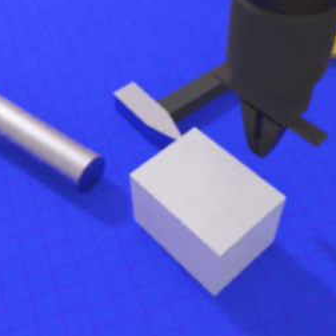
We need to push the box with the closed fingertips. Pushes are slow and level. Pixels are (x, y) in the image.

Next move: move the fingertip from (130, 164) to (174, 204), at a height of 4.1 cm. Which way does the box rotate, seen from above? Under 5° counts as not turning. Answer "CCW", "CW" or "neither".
CCW
